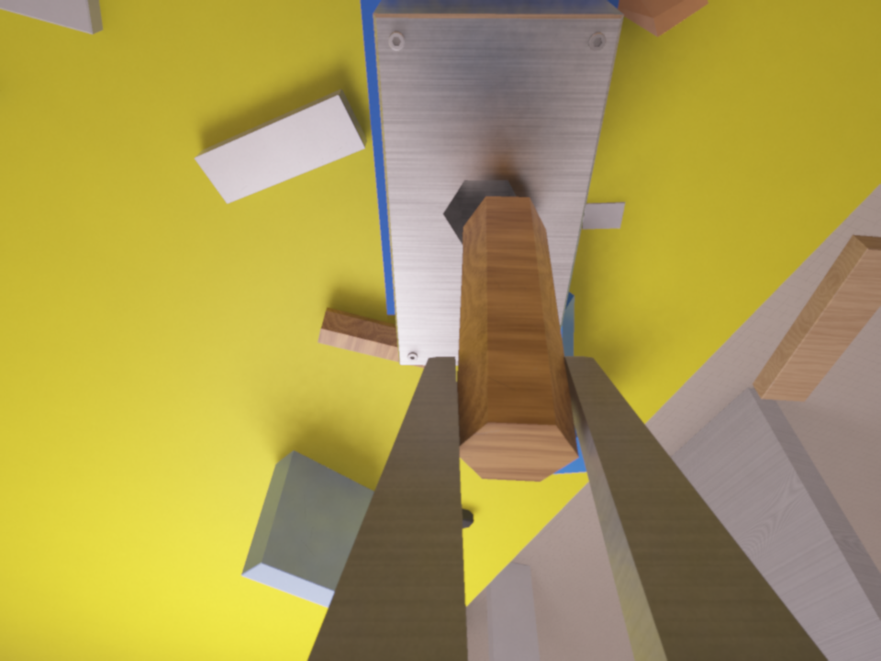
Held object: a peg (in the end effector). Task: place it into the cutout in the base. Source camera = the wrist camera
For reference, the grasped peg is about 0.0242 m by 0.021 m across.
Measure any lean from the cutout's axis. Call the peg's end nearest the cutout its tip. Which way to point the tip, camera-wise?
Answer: Away from the camera.
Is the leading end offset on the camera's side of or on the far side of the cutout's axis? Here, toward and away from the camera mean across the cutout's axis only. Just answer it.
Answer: Far side
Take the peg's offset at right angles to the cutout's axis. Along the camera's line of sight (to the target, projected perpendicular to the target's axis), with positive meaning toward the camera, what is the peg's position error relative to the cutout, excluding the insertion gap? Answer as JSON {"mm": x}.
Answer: {"mm": -1.6}
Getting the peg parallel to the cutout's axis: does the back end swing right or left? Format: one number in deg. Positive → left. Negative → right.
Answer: -3
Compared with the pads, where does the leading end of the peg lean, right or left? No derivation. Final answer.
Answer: Right
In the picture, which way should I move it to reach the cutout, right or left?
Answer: left
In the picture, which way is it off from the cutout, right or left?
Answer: right
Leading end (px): (504, 228)
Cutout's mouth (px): (484, 214)
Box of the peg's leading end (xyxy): [465, 196, 544, 257]
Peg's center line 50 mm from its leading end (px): (511, 357)
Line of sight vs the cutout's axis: 29 degrees
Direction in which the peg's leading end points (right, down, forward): [0.06, -0.72, 0.69]
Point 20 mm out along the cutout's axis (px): (486, 250)
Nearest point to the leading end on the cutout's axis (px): (485, 225)
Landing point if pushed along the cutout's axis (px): (503, 216)
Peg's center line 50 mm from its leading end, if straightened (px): (520, 343)
